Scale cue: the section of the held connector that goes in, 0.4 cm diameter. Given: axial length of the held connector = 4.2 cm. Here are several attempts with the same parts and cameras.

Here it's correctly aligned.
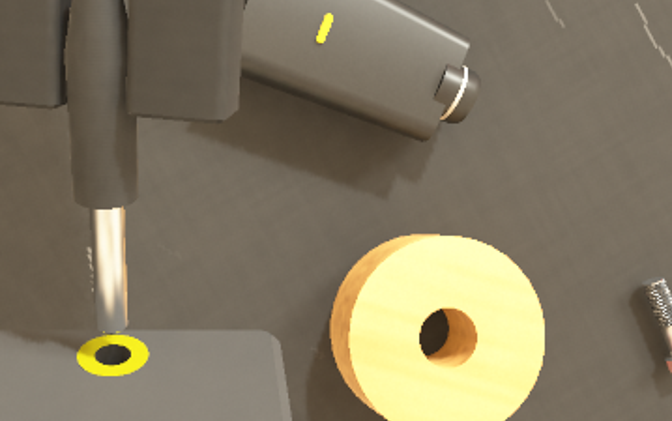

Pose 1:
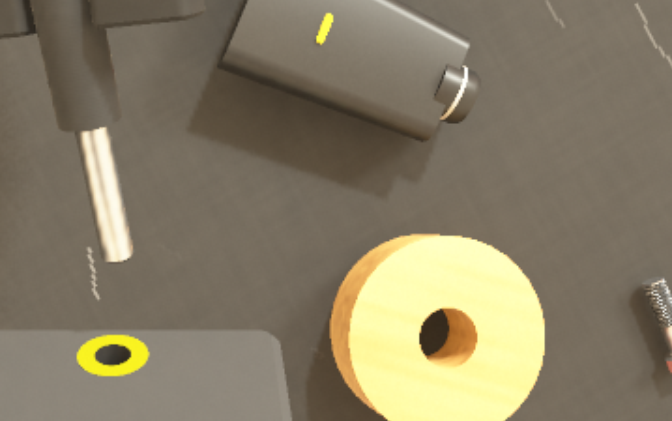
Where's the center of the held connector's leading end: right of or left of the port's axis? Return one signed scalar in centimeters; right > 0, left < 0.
+0.1
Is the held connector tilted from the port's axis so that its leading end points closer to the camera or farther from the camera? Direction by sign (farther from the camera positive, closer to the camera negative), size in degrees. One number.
-3
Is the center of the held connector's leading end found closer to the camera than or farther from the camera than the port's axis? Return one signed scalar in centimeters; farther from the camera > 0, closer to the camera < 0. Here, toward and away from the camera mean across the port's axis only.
+0.3
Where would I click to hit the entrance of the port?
(112, 355)
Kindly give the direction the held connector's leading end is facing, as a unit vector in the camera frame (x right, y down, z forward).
[0.15, 0.91, 0.38]

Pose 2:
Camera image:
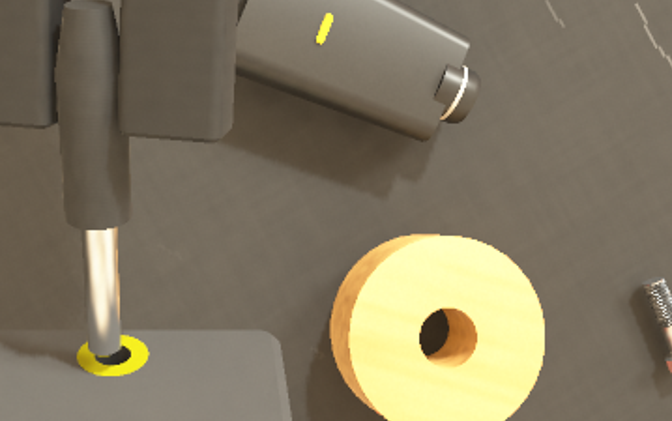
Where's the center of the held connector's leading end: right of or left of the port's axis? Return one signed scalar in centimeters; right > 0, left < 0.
-0.1
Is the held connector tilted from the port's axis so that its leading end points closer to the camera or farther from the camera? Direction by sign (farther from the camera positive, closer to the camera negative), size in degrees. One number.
-1
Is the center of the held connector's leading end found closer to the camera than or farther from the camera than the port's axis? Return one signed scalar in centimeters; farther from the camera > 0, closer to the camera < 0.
-0.3
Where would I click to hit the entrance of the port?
(112, 355)
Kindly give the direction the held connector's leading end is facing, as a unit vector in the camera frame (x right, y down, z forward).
[0.00, 0.91, 0.41]

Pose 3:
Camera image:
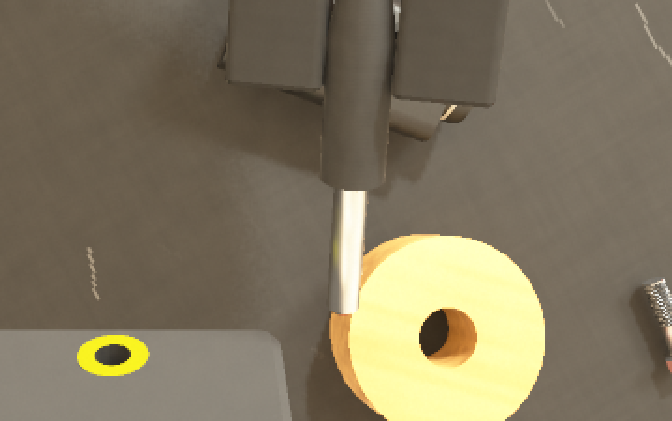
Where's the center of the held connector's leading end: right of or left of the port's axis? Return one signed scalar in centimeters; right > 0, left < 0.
+2.9
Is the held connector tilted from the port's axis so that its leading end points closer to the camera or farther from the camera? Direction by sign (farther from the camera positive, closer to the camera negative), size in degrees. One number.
0
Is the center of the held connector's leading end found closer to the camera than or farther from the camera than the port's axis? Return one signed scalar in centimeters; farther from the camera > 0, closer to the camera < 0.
+0.4
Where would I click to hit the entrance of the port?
(112, 355)
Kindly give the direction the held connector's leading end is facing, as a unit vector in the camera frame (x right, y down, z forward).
[0.01, 0.91, 0.41]
